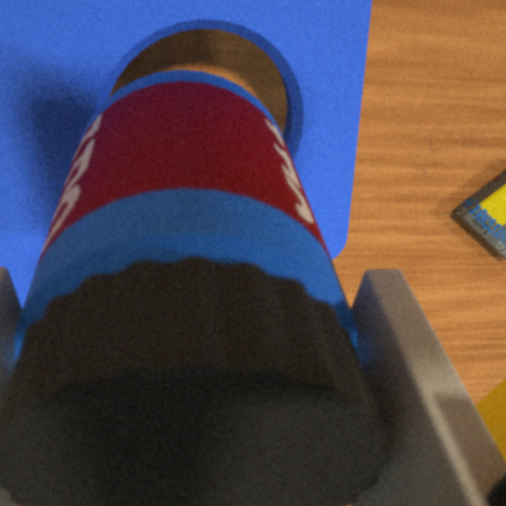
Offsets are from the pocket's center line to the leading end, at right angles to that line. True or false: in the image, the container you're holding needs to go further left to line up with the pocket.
False

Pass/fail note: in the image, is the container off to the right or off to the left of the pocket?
Off to the left

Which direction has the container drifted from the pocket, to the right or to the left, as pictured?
It has drifted to the left.

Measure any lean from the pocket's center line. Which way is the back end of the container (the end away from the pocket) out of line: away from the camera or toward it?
Toward it

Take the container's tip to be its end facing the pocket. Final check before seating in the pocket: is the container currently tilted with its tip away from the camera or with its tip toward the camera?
It is tilted with its tip 3.7° away from the camera.

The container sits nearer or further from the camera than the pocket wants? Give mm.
Nearer, 2 mm.

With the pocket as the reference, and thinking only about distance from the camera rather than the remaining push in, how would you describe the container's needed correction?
Further from the camera

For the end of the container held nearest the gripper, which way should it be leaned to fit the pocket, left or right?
right
